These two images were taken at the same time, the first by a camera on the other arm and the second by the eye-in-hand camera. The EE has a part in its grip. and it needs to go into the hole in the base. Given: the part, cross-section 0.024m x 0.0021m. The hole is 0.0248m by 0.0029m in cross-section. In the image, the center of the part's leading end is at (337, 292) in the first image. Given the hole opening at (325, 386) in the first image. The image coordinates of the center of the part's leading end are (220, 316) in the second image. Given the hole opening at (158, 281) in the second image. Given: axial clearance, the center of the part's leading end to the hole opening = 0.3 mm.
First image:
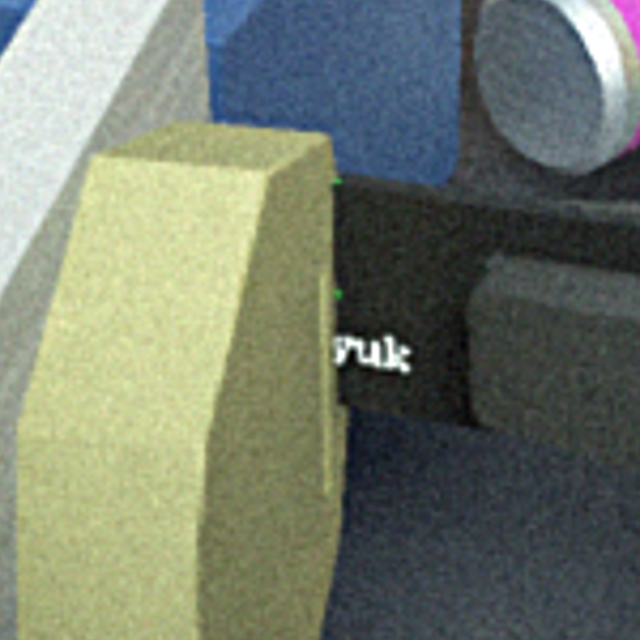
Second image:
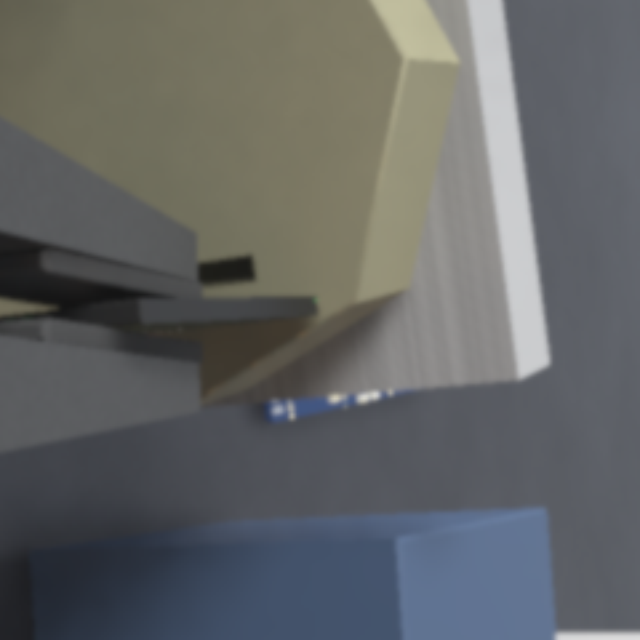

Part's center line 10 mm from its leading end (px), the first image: (440, 308)
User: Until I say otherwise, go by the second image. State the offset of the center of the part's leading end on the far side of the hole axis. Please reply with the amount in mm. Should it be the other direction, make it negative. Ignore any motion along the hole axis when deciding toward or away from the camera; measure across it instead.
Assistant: -7.0
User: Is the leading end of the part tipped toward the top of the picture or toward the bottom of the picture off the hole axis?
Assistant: Down
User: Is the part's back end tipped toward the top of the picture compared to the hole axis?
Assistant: Yes
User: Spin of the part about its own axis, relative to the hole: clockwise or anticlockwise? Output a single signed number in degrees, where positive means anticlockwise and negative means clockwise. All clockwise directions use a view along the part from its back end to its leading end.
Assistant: -1
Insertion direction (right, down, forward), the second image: [0.46, -0.19, 0.87]
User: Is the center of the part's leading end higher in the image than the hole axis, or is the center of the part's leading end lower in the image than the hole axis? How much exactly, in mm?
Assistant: 5.1 mm lower
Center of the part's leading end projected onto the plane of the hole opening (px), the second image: (221, 315)
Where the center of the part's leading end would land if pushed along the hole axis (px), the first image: (333, 292)
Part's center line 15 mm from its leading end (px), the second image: (140, 319)
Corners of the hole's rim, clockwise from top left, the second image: (66, 281), (252, 254), (257, 281), (70, 306)
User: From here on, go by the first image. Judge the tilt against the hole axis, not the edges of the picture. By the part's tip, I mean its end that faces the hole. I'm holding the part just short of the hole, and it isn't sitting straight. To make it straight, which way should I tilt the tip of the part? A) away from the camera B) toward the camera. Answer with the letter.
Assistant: B
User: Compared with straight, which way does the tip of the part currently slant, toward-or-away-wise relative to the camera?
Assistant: Away from the camera
